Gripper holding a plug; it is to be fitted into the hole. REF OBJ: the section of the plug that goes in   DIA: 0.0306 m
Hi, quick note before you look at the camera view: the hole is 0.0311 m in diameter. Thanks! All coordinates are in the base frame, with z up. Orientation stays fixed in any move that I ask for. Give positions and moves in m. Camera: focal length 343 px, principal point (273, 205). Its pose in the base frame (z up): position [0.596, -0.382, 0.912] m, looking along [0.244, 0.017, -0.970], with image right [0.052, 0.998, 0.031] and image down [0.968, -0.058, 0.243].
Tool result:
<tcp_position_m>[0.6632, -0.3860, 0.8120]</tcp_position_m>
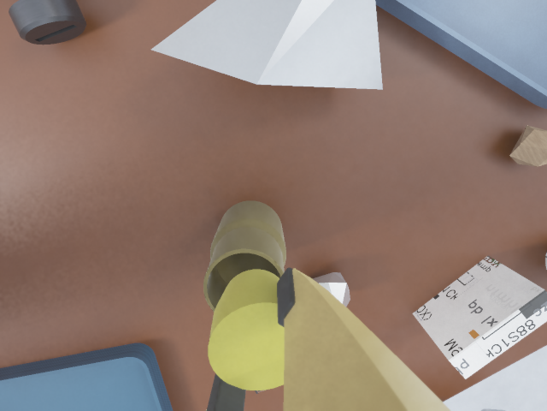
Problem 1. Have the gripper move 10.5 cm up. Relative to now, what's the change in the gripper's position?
[0.0000, 0.0000, 0.1050]
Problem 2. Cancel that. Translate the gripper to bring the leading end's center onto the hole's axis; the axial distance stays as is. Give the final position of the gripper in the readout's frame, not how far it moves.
[0.6651, -0.3905, 0.8120]
